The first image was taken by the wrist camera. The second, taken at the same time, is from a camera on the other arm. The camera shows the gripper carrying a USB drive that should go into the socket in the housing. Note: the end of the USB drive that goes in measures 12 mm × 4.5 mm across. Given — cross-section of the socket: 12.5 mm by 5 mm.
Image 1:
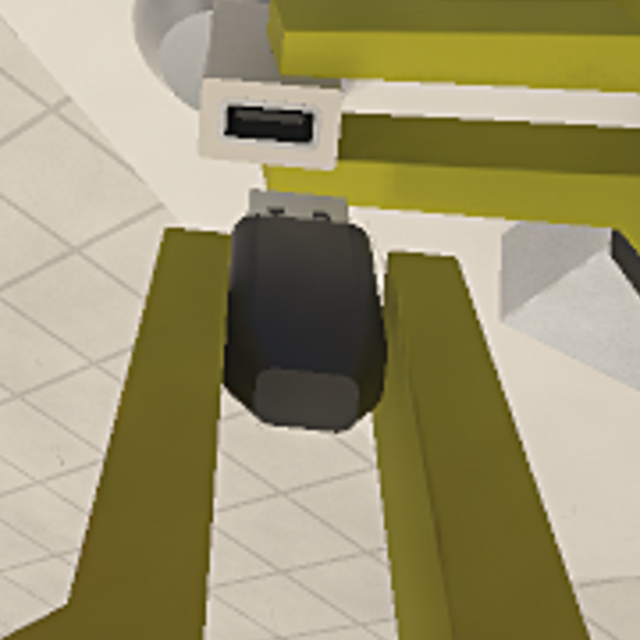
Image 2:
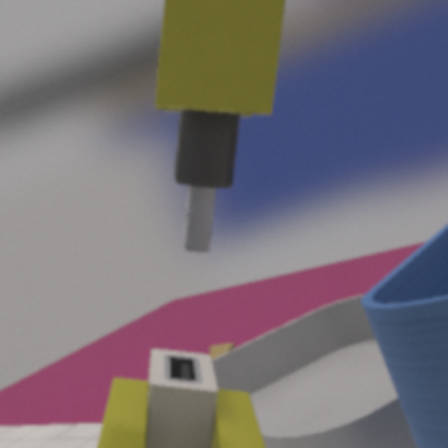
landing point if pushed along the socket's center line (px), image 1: x=293, y=127
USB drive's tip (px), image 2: x=195, y=246

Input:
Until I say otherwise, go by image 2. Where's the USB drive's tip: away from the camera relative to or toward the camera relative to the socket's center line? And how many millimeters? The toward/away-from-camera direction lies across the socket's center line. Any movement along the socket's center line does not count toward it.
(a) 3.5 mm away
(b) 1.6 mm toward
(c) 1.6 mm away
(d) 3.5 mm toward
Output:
d

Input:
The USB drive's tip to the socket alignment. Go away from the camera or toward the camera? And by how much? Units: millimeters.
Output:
away, 3.5 mm
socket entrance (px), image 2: x=182, y=368
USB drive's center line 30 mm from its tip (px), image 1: x=303, y=344

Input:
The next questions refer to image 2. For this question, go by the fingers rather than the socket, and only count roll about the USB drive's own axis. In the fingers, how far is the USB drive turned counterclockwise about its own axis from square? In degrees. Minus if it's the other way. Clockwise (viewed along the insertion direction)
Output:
0
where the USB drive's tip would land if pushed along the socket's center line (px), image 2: x=182, y=374
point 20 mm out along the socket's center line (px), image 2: x=192, y=270

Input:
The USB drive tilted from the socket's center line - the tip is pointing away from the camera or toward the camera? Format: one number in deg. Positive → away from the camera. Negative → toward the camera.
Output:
0

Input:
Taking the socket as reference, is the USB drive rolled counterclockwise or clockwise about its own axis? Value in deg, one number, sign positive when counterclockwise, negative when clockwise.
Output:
0
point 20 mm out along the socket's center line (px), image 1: x=268, y=185
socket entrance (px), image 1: x=269, y=124
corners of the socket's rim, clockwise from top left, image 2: x=169, y=356, x=193, y=359, x=196, y=381, x=170, y=378
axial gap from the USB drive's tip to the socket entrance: 25.4 mm
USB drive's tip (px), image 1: x=296, y=208
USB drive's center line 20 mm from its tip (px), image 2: x=206, y=139

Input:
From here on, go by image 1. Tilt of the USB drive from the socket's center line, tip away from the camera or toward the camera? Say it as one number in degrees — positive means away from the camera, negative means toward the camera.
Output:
0
